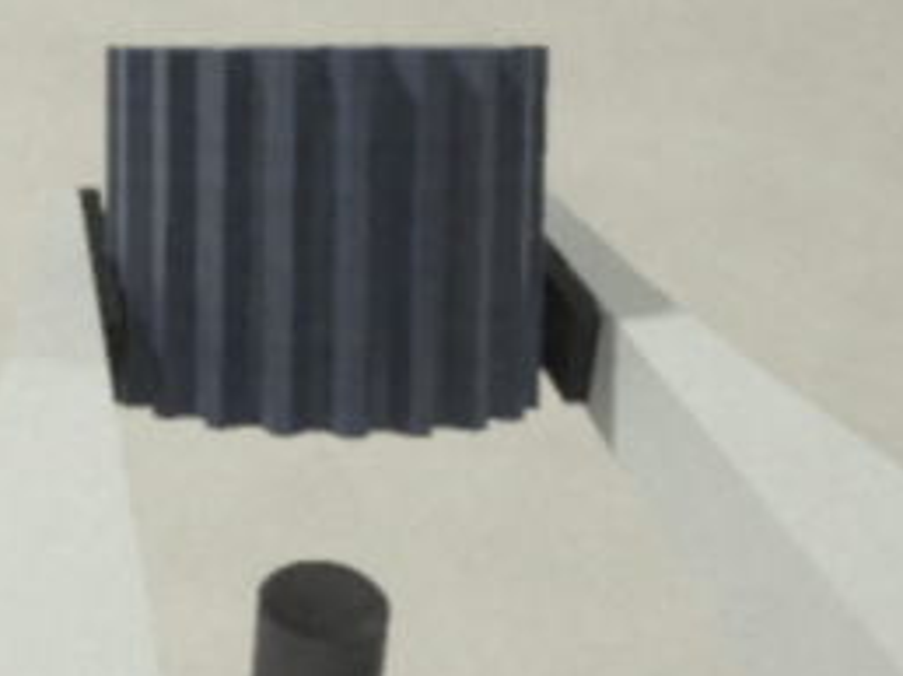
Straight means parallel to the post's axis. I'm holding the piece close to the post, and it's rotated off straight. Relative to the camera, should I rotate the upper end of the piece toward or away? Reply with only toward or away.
toward
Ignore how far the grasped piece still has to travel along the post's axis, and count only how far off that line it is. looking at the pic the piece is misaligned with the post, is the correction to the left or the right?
to the right
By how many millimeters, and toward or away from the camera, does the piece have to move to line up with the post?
0.7 mm toward the camera.
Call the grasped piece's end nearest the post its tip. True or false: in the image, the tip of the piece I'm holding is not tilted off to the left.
True
